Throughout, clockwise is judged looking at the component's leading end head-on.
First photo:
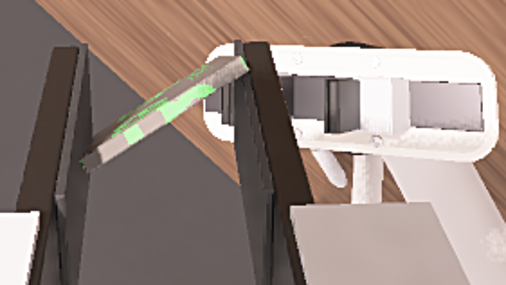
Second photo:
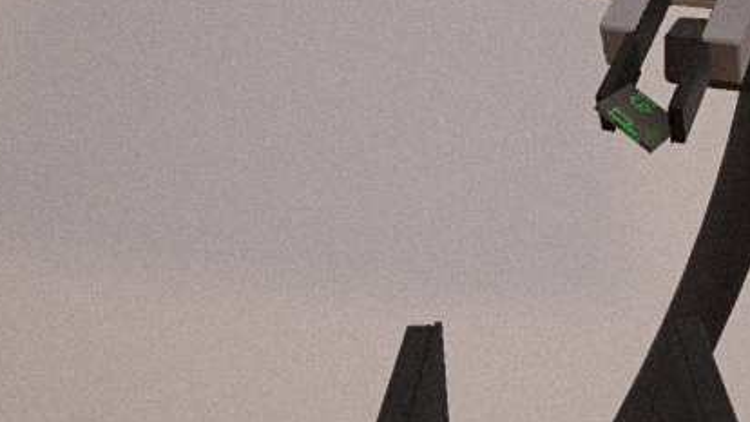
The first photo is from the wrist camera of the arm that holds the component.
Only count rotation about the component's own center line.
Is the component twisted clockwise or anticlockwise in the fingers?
Clockwise
